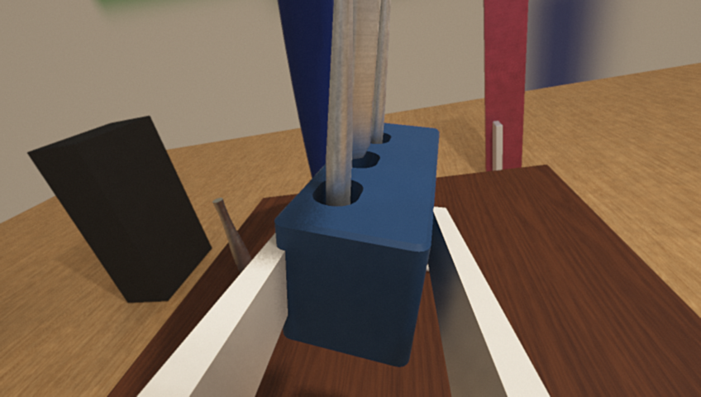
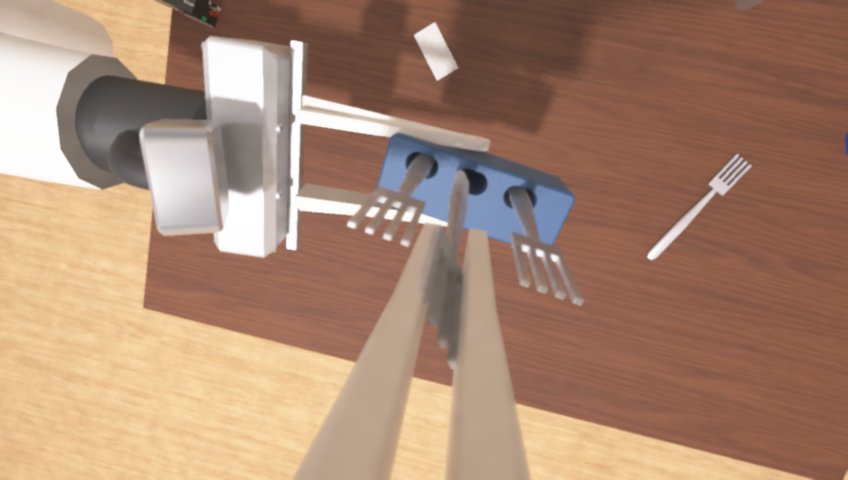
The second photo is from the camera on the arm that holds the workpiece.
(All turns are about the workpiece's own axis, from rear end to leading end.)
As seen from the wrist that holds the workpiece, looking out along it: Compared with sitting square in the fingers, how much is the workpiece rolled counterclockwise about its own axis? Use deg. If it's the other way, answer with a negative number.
31
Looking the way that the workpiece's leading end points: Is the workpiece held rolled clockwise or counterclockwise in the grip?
counterclockwise
